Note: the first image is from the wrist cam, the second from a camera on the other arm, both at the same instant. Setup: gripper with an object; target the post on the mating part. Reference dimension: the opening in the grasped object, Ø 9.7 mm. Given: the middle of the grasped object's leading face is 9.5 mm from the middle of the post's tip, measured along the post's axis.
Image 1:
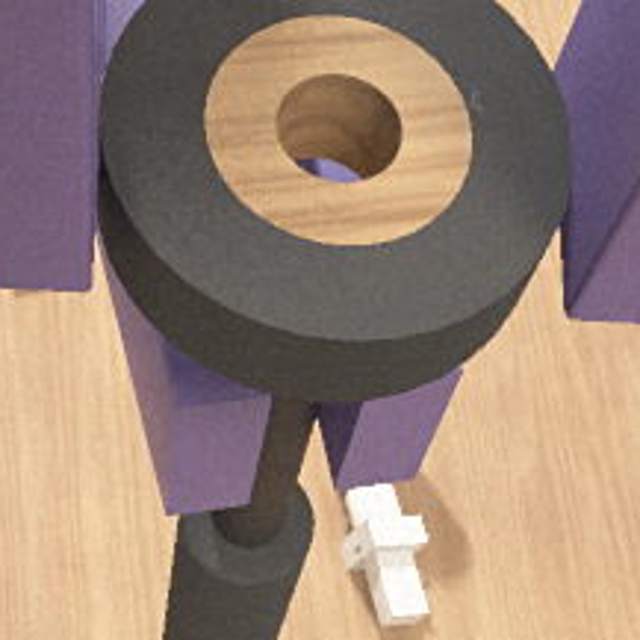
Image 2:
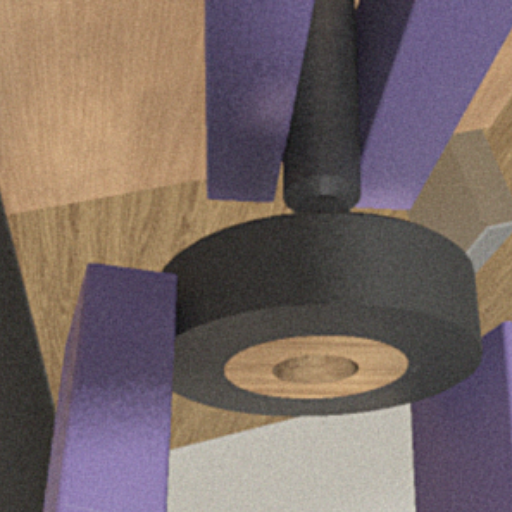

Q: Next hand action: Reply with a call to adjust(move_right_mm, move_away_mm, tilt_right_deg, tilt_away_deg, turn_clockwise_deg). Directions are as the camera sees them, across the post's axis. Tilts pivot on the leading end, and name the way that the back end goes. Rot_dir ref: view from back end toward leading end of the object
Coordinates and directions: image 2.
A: adjust(1.2, -1.1, -1, -1, 0)
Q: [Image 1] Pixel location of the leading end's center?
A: [316, 208]
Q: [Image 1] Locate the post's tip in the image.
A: [309, 259]
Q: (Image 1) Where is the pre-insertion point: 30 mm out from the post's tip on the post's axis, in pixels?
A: [369, 10]
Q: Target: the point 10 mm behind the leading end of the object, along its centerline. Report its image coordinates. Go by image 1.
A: [339, 128]
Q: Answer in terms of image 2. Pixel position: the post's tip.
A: [322, 208]
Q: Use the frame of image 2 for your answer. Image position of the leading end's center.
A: [312, 287]
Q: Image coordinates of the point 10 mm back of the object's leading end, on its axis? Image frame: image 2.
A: [315, 369]
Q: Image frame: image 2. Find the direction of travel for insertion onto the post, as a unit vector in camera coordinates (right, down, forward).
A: [0.02, -0.95, 0.31]
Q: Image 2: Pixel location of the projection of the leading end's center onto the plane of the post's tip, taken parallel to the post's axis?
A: [311, 214]
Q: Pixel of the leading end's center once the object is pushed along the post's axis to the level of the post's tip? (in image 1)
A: [301, 274]
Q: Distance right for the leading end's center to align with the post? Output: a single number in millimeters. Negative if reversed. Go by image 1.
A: +0.4
